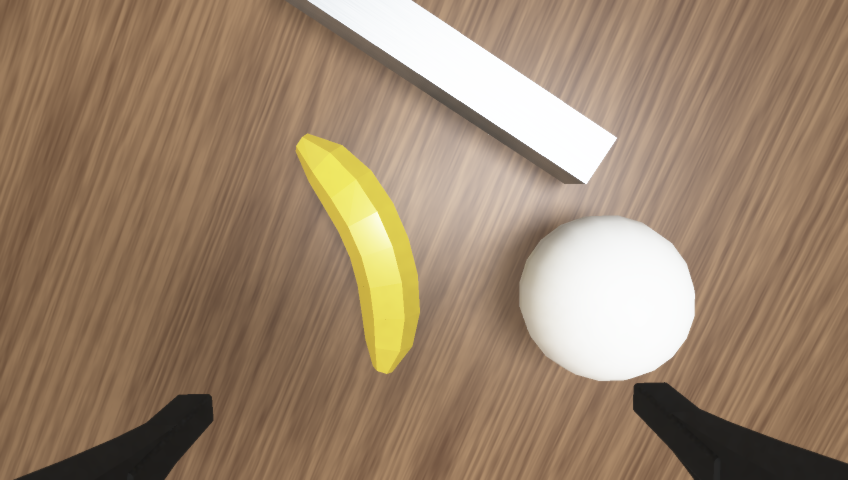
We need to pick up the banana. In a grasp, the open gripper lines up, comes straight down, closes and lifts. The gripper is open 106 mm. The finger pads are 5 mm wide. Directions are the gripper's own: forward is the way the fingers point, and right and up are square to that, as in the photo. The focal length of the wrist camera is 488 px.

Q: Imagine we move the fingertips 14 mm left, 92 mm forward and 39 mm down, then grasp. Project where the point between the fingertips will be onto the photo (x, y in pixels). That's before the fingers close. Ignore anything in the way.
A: (393, 396)

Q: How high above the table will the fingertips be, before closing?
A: 15 mm

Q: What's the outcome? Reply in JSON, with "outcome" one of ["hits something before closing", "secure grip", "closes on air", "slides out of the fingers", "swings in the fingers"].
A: {"outcome": "closes on air"}

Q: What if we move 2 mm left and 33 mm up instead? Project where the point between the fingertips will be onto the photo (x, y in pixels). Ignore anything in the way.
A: (413, 275)

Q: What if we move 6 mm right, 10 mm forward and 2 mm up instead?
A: (446, 376)
